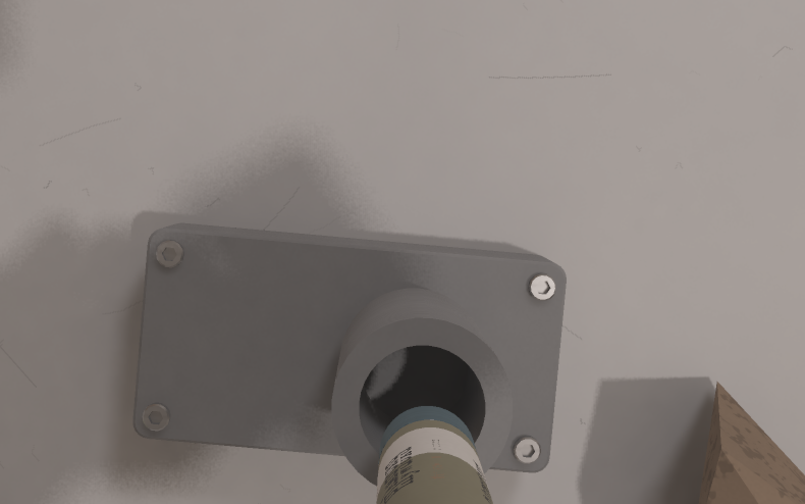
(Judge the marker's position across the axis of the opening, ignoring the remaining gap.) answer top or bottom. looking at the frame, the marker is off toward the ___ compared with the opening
bottom
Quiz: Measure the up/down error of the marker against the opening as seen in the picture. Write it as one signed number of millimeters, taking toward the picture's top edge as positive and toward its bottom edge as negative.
-5.7 mm
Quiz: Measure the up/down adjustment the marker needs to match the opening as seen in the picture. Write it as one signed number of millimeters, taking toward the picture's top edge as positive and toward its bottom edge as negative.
+5.7 mm
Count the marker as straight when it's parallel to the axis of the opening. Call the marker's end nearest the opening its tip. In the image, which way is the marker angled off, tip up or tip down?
Tip down
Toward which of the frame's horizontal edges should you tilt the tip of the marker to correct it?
Toward the top edge
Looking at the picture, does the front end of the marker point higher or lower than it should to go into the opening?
lower
